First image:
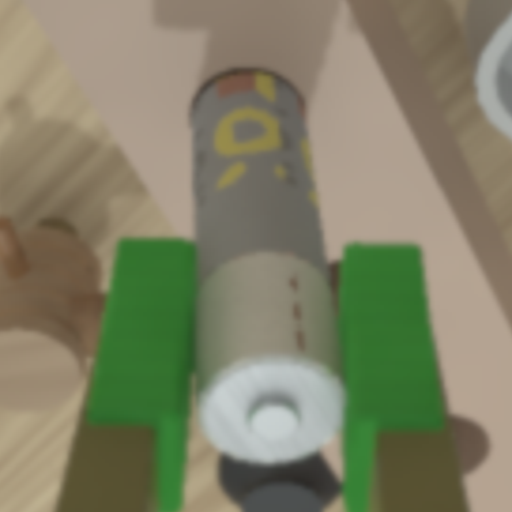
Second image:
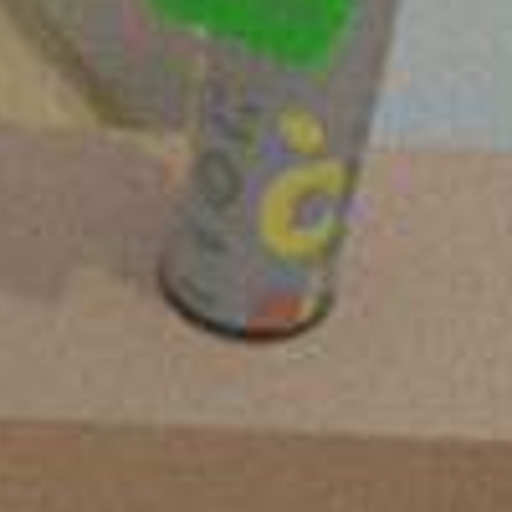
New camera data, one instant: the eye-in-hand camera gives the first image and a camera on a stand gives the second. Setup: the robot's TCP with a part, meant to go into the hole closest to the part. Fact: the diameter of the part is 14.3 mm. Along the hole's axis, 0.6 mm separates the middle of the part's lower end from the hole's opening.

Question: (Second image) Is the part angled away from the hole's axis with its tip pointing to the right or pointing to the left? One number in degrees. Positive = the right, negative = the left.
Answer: -0.3
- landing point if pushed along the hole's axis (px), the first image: (248, 117)
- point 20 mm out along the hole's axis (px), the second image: (283, 99)
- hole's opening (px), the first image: (248, 117)
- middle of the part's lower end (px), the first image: (248, 120)
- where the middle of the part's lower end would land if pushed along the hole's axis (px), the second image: (246, 280)
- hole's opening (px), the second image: (246, 280)
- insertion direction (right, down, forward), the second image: [-0.05, 0.63, 0.78]
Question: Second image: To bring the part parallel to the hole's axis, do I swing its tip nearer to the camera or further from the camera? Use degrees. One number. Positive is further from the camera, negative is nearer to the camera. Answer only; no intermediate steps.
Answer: 4.3
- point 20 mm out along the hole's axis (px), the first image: (243, 216)
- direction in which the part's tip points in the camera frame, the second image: [-0.07, 0.68, 0.73]
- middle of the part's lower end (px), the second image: (247, 274)
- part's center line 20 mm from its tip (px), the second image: (288, 81)
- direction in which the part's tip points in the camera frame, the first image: [-0.07, -0.56, 0.82]
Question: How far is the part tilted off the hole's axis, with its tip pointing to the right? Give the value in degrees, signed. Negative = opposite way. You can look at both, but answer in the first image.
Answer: -4.2
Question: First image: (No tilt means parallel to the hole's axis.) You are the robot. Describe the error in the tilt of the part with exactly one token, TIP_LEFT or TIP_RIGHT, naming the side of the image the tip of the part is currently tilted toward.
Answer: TIP_LEFT
